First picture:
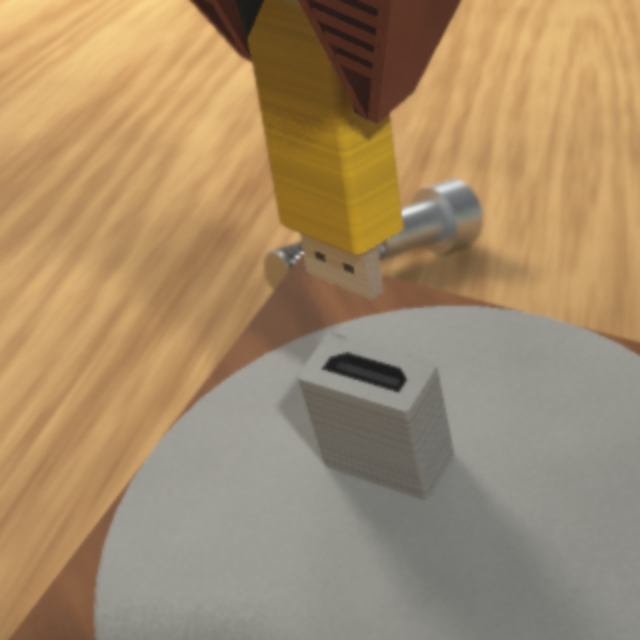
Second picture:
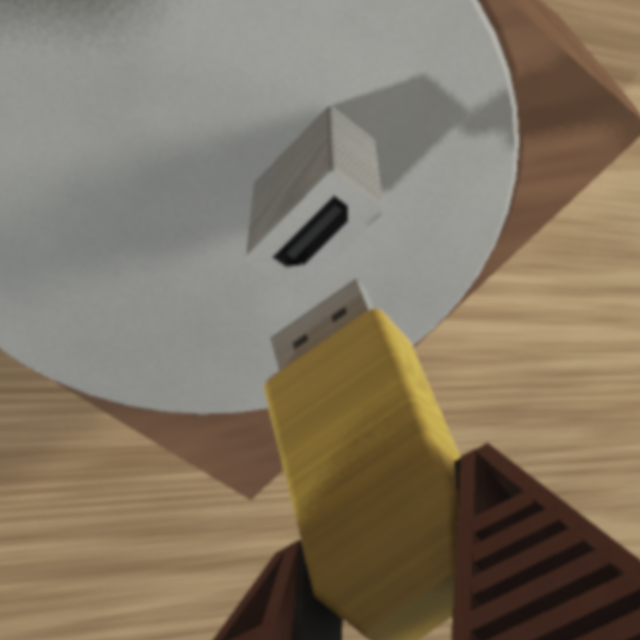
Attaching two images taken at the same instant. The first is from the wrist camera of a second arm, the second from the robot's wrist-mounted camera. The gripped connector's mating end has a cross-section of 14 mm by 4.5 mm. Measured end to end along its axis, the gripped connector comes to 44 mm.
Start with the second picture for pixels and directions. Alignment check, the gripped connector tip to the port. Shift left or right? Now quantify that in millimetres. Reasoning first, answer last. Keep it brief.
Tip at [321, 315], port at [314, 235]
Gap along the axis ≈ 19.0 mm
Pushed straight in, it lands at [320, 239]
Its miss has a component of 5.7 px right
Scale that way ≈ 6.61 px/mm
Offset = 5.7 / 6.61 = 0.9 mm
So: left, 0.9 mm
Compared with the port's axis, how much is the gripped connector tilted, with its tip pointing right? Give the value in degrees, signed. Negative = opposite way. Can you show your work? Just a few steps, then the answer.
Tip at [321, 315]
30 mm back along its center line: [383, 497]
If it were straight, that would be at [324, 486]
The difference has a component of 59.1 px right
At about 9.19 px/mm, that's 59.1 / 9.19 = 6.4 mm
Its back end leans asin(6.4 / 30) = 12° that way, so its tip points left
So: -12
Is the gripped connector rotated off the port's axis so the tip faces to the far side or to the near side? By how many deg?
near side, 6 deg
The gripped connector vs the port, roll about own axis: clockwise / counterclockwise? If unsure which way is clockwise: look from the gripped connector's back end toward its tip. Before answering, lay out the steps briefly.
Across its tip, its midline runs from [278, 345] to [364, 286]
Matched to the port, that would run from [287, 351] to [355, 279]
So it's rolled about 15° clockwise
So: clockwise
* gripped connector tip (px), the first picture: [348, 280]
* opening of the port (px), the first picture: [366, 370]
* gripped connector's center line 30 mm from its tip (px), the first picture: [321, 95]
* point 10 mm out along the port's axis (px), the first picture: [355, 327]
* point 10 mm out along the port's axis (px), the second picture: [314, 272]
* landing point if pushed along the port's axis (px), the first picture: [369, 365]
